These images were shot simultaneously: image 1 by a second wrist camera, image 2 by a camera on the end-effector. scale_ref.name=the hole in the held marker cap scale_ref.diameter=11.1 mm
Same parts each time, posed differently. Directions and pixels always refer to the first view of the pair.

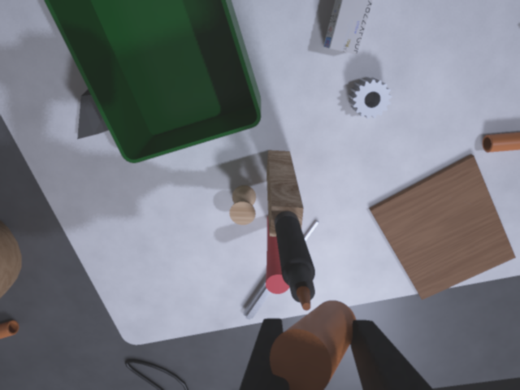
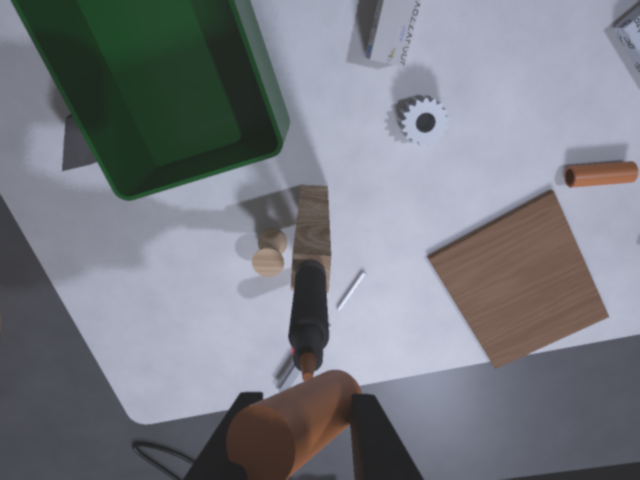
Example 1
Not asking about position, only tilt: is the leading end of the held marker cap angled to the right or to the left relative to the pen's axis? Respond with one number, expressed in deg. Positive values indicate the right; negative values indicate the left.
16
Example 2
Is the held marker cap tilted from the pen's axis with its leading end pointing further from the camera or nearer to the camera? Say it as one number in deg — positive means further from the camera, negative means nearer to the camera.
28
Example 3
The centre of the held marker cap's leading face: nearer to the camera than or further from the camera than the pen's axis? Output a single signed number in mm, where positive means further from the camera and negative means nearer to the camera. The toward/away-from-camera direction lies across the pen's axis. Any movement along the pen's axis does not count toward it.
2.6
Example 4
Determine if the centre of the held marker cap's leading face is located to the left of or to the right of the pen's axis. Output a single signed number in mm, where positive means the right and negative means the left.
7.7
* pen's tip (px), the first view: (306, 306)
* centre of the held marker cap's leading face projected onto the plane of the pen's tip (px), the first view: (329, 307)
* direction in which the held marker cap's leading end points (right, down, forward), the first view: [0.38, 0.12, 0.92]

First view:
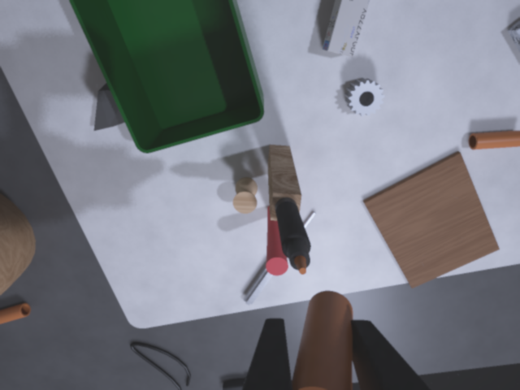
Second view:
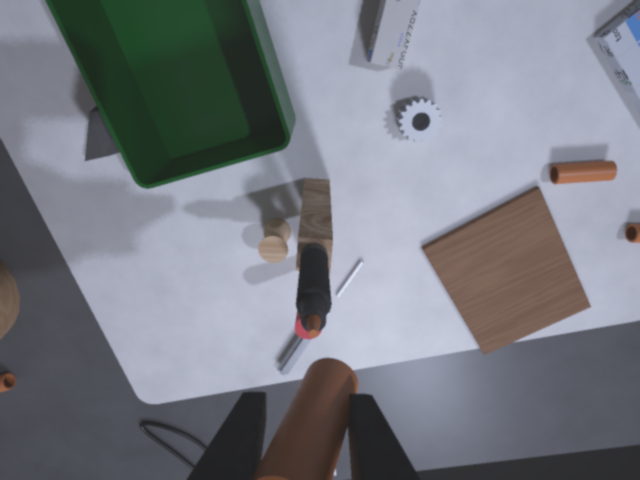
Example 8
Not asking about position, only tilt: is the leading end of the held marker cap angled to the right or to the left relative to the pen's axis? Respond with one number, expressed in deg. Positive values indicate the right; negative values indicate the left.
15
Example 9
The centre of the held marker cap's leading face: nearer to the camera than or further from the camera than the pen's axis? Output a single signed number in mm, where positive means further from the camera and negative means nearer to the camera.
-0.6
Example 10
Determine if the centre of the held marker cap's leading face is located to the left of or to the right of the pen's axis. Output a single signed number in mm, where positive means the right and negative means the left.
5.5
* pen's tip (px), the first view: (302, 271)
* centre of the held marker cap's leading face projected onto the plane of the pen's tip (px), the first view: (315, 266)
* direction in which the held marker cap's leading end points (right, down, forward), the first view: [0.24, -0.26, 0.94]

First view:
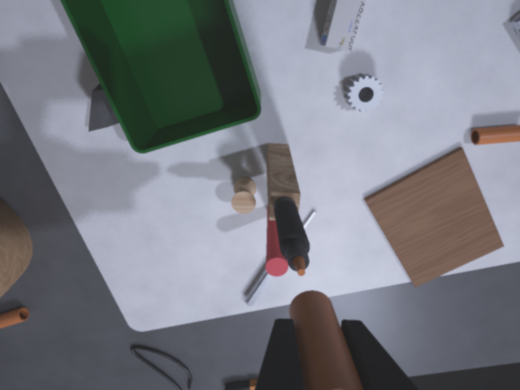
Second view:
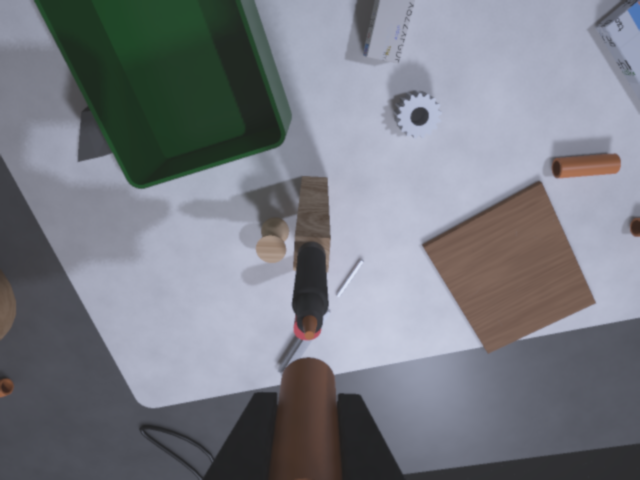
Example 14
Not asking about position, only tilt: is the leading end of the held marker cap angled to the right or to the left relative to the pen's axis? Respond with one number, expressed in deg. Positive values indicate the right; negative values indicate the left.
0
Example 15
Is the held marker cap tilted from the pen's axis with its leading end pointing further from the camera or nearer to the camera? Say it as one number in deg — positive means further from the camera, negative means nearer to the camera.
0
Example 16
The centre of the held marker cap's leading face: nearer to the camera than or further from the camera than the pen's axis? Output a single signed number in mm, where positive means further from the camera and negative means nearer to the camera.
0.0
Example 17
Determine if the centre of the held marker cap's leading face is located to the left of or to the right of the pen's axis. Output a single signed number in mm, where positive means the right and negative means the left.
0.0
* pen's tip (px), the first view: (301, 272)
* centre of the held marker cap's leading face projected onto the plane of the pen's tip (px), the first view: (301, 272)
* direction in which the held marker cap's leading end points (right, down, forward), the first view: [-0.02, -0.25, 0.97]

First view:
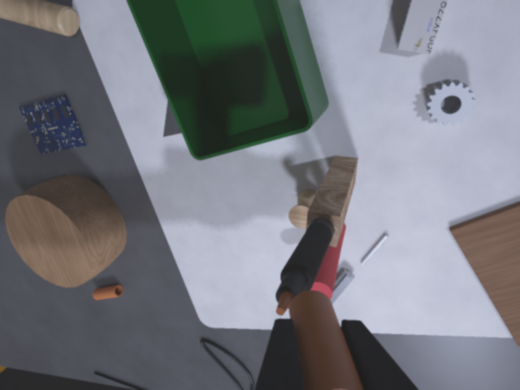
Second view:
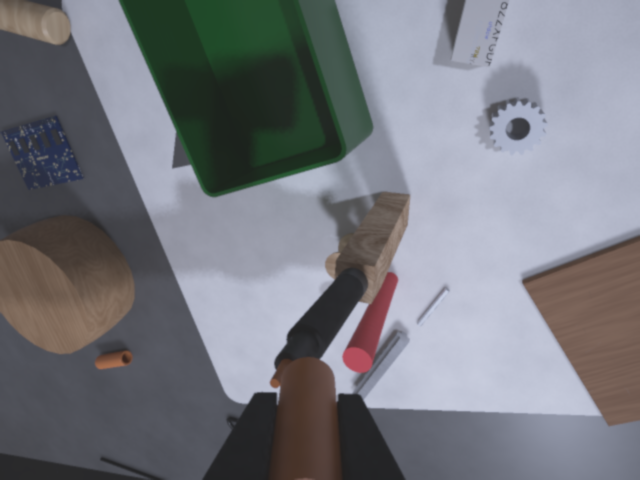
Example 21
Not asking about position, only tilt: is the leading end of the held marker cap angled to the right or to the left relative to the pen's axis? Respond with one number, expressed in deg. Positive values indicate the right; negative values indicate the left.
-19
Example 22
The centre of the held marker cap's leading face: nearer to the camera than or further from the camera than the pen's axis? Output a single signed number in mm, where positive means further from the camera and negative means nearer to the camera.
-8.3
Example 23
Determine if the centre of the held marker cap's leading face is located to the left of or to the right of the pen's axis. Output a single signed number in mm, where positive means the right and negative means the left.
9.0
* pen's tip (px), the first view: (280, 311)
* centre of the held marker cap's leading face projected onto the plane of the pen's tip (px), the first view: (312, 305)
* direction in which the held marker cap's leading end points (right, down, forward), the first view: [-0.02, -0.25, 0.97]

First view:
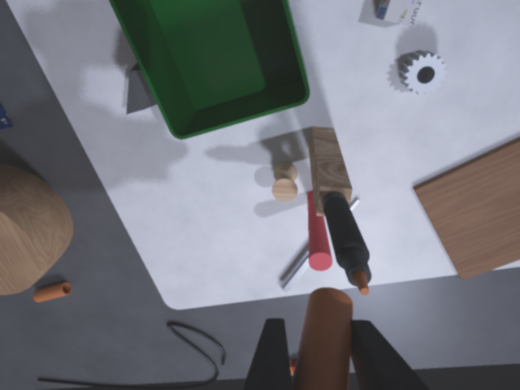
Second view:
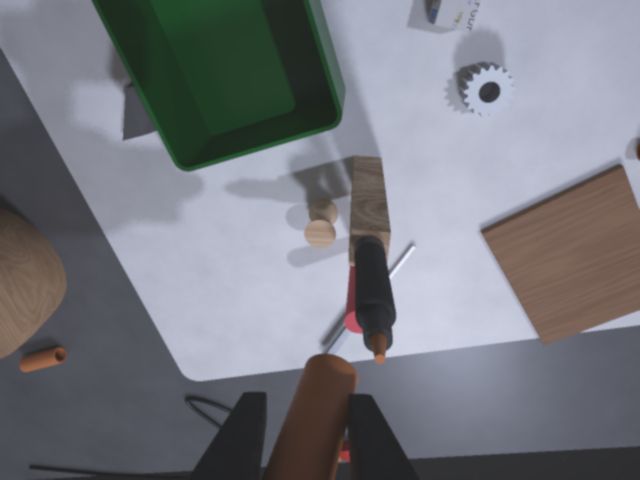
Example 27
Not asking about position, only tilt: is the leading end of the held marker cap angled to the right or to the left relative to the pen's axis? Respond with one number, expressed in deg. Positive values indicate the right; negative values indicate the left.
14
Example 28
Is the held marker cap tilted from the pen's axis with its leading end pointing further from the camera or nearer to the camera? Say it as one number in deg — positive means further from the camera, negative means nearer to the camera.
-8
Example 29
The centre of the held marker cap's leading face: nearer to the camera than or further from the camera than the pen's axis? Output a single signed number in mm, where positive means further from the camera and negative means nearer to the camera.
-7.1
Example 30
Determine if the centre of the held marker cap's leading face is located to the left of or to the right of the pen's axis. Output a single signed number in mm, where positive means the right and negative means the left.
-12.1
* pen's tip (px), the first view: (364, 291)
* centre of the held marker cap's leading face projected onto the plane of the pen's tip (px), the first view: (326, 282)
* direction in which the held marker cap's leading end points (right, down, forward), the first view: [0.25, -0.50, 0.83]
